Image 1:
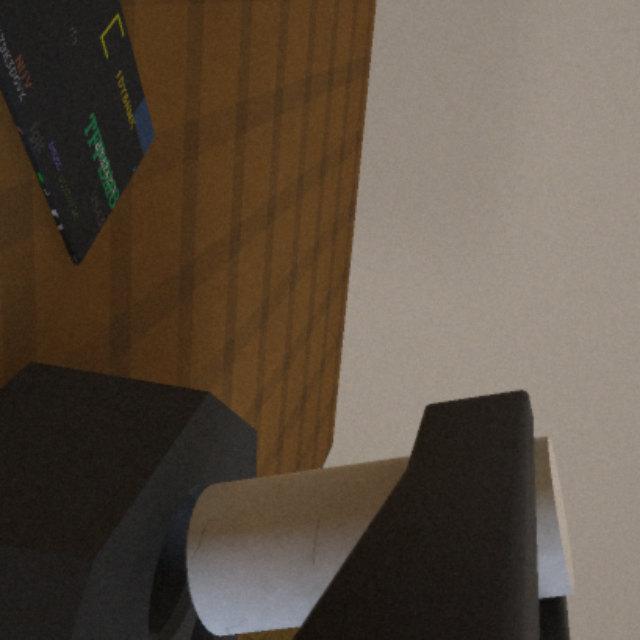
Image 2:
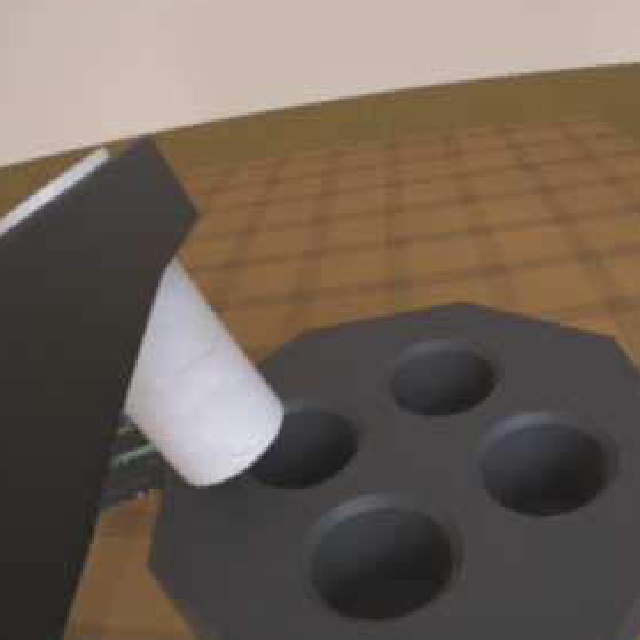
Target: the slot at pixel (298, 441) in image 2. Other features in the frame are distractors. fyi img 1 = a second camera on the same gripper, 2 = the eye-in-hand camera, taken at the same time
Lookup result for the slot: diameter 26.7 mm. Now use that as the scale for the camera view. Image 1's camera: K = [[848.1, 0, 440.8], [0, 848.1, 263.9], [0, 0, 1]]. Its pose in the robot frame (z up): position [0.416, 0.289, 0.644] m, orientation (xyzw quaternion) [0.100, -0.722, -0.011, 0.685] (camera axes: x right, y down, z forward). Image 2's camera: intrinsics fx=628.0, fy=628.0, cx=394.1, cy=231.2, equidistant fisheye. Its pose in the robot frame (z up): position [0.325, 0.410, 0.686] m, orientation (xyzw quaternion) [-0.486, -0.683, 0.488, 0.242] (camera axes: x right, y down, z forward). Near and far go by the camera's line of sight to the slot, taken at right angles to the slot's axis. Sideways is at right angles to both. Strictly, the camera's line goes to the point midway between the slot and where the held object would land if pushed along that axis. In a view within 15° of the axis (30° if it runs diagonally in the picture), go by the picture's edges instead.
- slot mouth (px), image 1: [182, 564]
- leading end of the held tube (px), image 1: [215, 558]
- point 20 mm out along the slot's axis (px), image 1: [280, 582]
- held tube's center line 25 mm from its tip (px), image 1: [347, 540]
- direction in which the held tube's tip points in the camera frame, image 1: [-0.97, 0.17, 0.14]
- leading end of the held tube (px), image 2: [233, 441]
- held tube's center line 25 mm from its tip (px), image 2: [160, 352]
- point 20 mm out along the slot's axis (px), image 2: [276, 371]
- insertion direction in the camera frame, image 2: [0.14, 0.90, 0.41]
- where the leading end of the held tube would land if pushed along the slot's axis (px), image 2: [246, 473]
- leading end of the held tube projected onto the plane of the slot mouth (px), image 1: [163, 548]

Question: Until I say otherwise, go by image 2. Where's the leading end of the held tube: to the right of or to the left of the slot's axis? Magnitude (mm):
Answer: 13.5 mm left

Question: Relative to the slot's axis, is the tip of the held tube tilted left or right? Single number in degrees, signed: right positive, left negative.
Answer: 17

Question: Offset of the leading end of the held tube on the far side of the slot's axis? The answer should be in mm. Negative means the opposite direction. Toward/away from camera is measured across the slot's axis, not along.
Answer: -4.9

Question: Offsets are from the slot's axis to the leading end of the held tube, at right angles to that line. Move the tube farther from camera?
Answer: Yes

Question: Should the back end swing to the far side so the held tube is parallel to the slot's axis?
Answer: no

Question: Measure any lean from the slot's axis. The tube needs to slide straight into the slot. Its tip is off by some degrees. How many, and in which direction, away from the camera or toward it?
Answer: 9 degrees, toward the camera.
